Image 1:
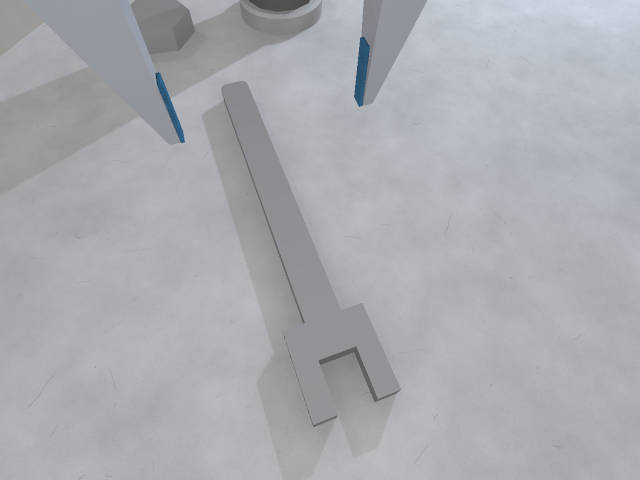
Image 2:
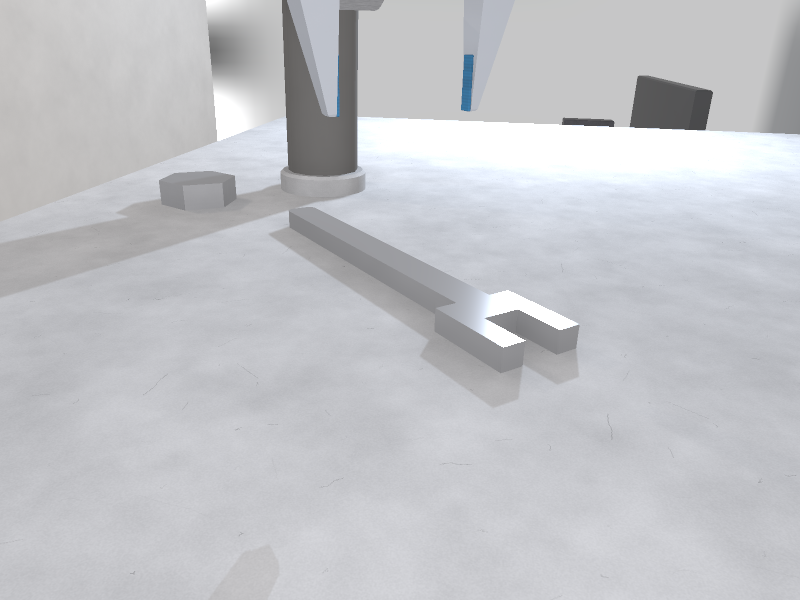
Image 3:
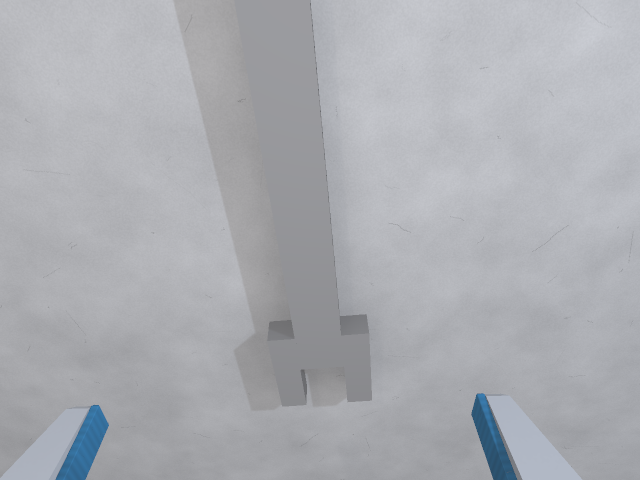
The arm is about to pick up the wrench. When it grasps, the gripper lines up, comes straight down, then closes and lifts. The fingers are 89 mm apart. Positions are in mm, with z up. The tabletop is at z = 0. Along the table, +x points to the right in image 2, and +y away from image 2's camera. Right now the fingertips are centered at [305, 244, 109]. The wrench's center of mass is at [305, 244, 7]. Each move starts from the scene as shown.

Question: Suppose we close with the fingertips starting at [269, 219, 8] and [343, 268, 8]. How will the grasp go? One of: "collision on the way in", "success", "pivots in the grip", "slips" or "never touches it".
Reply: success

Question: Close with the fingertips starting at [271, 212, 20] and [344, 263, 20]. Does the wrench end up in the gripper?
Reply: No.

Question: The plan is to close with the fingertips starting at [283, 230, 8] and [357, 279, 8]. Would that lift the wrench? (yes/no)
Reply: yes

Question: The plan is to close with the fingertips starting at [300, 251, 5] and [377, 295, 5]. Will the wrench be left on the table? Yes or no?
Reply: Yes

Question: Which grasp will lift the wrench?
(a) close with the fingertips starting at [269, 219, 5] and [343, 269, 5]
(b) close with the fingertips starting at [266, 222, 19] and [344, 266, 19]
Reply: (a)

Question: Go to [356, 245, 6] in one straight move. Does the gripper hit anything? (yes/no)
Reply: yes

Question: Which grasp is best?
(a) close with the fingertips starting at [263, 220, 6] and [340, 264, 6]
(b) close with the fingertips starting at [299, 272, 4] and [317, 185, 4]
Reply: (a)

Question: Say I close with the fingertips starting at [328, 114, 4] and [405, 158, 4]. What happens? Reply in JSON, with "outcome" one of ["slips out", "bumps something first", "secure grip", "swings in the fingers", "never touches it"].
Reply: {"outcome": "swings in the fingers"}

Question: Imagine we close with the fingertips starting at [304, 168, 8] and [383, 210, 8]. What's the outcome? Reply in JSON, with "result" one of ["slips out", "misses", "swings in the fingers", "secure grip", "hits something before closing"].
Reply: {"result": "swings in the fingers"}
